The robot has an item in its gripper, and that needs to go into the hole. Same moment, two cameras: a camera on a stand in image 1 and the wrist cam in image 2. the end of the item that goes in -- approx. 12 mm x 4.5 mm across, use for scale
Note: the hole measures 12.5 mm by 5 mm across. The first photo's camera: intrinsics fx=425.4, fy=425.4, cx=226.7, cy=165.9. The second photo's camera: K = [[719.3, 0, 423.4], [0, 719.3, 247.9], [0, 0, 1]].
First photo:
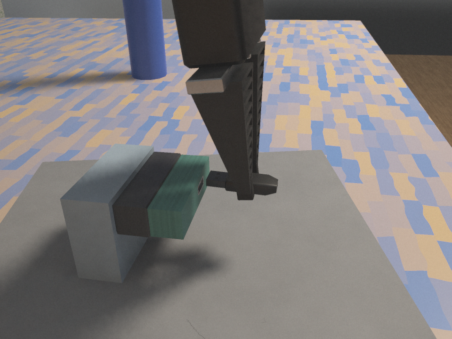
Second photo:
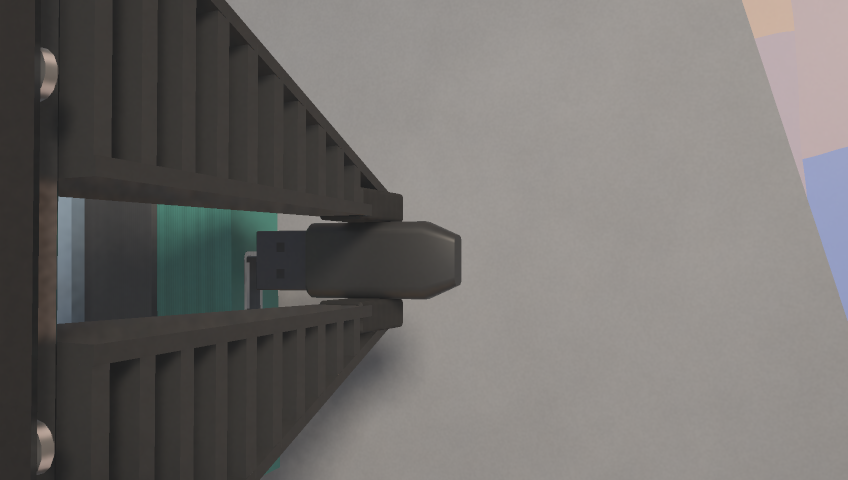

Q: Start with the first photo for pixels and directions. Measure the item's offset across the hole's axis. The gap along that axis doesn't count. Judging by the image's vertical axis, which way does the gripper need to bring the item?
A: Down
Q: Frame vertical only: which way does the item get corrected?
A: Toward the bottom
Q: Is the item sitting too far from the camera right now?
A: Yes
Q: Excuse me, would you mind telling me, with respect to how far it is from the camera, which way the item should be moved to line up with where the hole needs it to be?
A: Nearer the camera
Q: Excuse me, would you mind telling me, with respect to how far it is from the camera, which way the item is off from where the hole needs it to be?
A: Too far from the camera
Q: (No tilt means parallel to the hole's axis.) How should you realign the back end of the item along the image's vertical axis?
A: Tilt it up
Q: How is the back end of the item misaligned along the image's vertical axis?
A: Tilted down
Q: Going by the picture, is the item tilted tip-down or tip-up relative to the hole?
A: tip-up
